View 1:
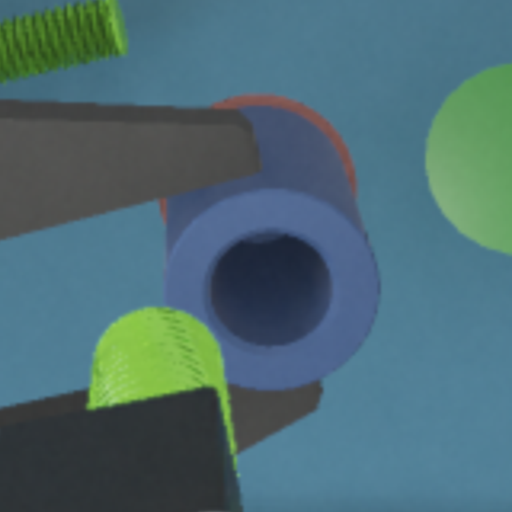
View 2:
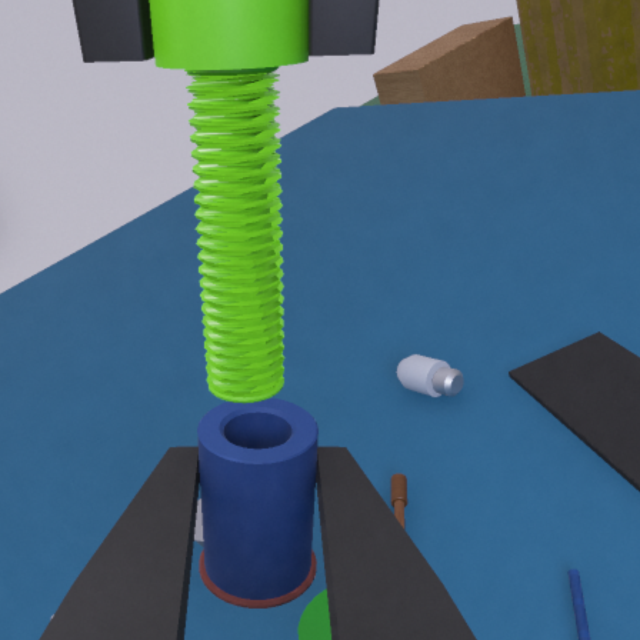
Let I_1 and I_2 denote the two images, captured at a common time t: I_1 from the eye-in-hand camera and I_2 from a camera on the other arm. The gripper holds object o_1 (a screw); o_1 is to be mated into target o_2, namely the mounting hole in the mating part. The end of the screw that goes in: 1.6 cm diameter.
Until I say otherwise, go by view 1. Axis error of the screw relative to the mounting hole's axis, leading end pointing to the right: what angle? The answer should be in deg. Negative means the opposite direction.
-1

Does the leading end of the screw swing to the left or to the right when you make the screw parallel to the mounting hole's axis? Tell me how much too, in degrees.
1° right

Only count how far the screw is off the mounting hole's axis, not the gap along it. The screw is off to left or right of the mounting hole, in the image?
Left
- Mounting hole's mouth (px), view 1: (271, 292)
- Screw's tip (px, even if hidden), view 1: (157, 365)
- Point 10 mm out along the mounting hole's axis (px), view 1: (275, 322)
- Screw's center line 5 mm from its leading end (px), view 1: (157, 382)
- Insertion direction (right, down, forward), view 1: [0.03, -0.29, 0.96]
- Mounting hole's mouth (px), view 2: (257, 427)
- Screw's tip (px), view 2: (246, 385)
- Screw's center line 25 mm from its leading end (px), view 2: (240, 267)
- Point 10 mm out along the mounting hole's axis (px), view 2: (257, 390)
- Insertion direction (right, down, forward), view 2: [0.00, 0.84, 0.54]
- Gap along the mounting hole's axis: 20 mm
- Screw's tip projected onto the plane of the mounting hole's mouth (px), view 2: (246, 463)
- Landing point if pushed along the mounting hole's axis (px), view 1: (160, 303)

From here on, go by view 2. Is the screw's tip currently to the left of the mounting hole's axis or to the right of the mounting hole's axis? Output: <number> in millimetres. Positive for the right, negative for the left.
-3

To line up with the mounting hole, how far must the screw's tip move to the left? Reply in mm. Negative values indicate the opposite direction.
-3
